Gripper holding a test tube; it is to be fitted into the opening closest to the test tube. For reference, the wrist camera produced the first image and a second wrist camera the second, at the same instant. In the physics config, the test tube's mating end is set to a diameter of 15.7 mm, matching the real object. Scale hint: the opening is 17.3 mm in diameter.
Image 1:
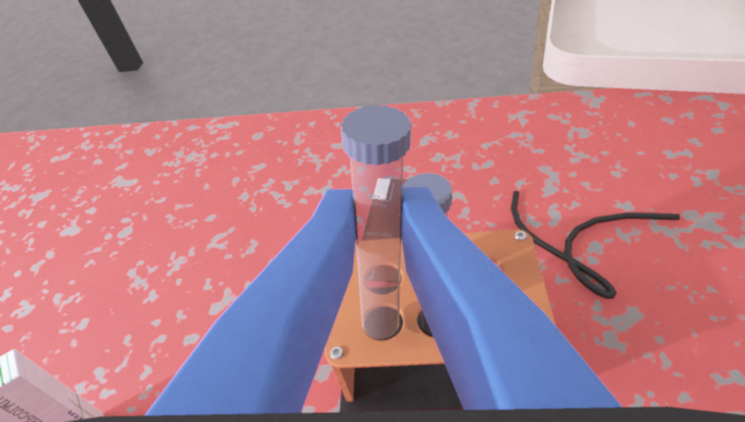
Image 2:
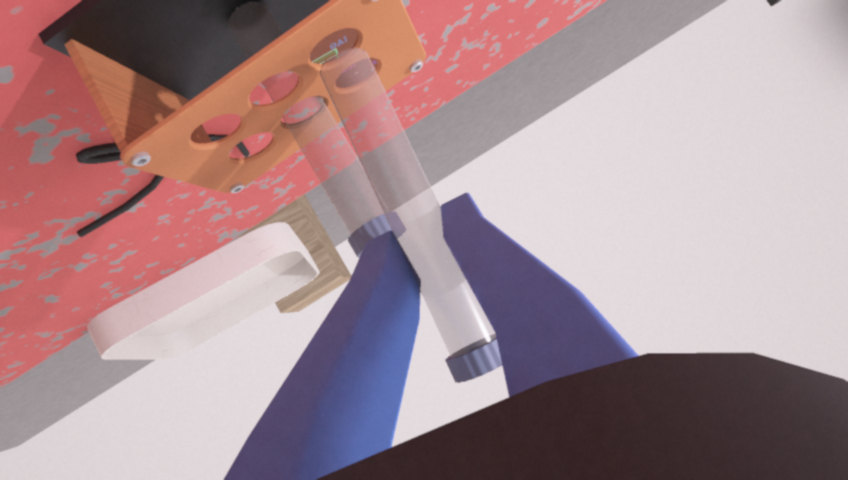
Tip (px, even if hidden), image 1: (380, 323)
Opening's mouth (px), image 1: (383, 321)
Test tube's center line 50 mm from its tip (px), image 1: (378, 244)
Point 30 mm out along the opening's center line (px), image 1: (374, 281)
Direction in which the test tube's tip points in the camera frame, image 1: [0.02, 0.72, 0.70]
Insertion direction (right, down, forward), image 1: [0.14, 0.68, 0.72]
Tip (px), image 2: (342, 61)
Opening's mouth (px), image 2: (335, 50)
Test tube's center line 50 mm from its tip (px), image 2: (412, 210)
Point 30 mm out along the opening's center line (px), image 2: (384, 128)
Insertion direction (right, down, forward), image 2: [-0.51, -0.85, 0.15]
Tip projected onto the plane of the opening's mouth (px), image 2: (330, 42)
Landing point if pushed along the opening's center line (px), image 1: (382, 332)
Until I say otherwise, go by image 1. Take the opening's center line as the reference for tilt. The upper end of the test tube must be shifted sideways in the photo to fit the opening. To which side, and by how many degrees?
Left, 6.7°
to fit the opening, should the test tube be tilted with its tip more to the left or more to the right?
right
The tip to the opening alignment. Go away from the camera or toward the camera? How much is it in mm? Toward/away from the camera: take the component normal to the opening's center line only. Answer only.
Away, 5.4 mm
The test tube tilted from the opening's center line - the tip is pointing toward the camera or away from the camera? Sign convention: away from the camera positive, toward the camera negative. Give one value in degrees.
-0.9
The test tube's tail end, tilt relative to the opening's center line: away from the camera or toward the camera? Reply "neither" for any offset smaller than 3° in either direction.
neither
